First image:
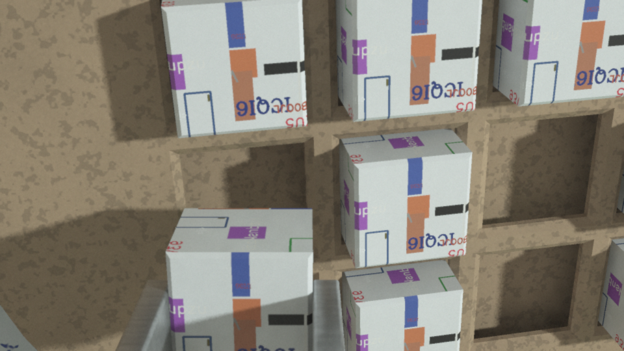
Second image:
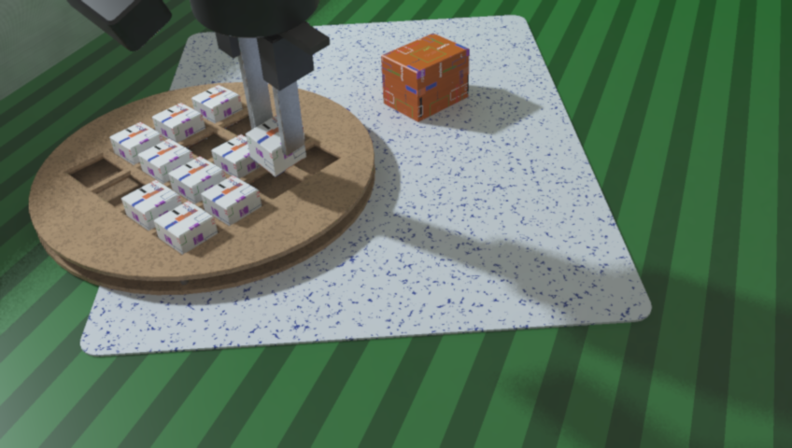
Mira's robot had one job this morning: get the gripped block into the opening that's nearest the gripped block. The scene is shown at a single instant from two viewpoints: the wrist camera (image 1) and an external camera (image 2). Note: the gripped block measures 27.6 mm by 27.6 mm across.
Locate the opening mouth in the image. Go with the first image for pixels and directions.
(247, 207)
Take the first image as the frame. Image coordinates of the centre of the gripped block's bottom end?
(250, 264)
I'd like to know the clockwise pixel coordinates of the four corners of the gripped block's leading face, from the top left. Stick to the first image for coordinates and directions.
(189, 210), (307, 210), (307, 314), (195, 314)
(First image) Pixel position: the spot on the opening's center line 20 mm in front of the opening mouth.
(254, 249)
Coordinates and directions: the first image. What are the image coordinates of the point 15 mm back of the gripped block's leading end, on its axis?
(244, 296)
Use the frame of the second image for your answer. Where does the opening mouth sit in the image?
(274, 180)
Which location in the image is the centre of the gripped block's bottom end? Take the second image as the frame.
(278, 157)
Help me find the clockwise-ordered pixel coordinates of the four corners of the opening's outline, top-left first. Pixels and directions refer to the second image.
(245, 182), (276, 163), (303, 178), (272, 197)
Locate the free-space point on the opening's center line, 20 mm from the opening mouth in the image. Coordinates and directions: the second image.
(270, 156)
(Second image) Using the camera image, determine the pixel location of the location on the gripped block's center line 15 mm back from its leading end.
(275, 142)
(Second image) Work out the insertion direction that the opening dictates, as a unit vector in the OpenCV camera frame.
[0.04, 0.78, 0.62]
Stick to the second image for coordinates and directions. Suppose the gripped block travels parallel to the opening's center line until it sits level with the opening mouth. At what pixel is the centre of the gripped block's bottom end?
(281, 177)
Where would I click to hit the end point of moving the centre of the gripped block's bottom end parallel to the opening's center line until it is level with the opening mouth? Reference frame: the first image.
(244, 227)
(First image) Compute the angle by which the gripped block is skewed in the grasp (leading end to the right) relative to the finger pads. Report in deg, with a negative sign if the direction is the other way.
0
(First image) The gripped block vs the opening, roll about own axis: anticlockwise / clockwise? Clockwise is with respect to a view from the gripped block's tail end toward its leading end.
Clockwise
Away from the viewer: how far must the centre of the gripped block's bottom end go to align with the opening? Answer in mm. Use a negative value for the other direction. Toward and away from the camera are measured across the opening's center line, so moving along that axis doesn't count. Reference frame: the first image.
-5.5
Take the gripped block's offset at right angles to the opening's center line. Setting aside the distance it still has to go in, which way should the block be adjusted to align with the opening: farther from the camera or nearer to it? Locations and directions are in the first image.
Nearer
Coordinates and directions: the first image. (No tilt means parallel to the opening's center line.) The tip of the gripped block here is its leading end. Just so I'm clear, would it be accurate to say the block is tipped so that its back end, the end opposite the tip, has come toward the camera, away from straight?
Yes
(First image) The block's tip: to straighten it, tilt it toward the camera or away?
Toward, by 7°.
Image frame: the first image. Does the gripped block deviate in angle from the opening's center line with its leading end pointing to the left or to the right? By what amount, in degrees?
8° right
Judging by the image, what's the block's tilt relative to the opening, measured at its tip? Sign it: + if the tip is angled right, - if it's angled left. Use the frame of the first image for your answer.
8°
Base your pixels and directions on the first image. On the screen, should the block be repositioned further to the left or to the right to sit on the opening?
It should be repositioned further to the right.
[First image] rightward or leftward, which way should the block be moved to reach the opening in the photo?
rightward
